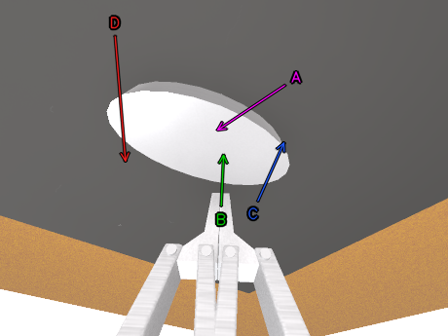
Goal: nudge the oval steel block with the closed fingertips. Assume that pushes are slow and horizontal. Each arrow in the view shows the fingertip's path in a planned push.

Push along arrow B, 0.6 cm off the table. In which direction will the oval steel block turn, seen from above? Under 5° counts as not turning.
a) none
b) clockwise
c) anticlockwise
c
